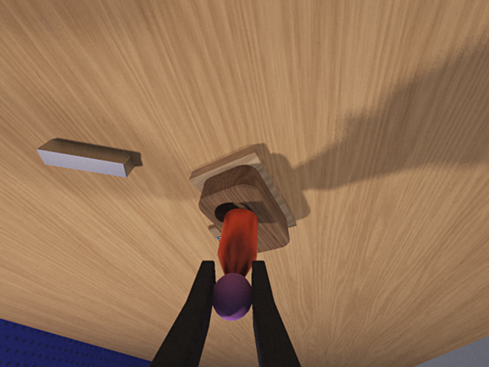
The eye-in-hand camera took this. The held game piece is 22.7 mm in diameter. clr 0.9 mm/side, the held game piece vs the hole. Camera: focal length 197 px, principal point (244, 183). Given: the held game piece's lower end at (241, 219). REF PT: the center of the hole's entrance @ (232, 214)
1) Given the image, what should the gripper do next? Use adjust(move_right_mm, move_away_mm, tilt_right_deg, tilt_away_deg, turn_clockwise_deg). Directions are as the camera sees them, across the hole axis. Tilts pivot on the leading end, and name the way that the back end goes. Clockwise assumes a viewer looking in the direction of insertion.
adjust(-6.5, 1.7, 3, -1, 0)

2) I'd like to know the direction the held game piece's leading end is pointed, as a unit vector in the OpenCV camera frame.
[0.08, -0.67, 0.74]

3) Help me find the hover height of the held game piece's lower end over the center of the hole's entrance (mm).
4.8

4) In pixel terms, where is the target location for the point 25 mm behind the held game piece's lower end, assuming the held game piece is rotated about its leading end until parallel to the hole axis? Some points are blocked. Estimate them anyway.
(239, 253)

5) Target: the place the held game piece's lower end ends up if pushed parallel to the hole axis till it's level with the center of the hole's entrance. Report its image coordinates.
(241, 213)

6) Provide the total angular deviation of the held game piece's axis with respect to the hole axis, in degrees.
3
